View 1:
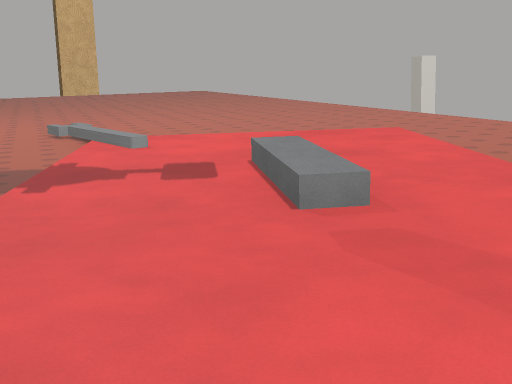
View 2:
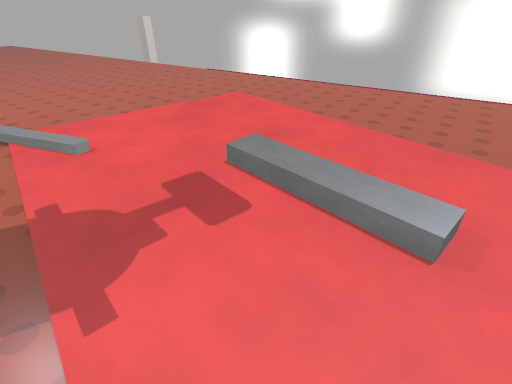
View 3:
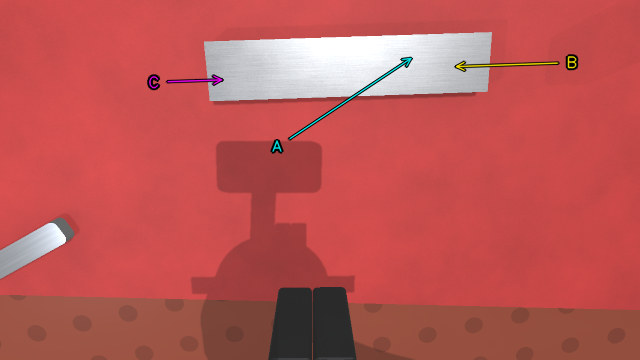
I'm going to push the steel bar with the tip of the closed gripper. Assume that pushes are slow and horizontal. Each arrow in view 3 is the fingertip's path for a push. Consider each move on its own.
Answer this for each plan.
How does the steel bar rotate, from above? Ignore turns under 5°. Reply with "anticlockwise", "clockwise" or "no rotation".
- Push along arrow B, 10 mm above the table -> no rotation
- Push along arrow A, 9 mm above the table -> anticlockwise
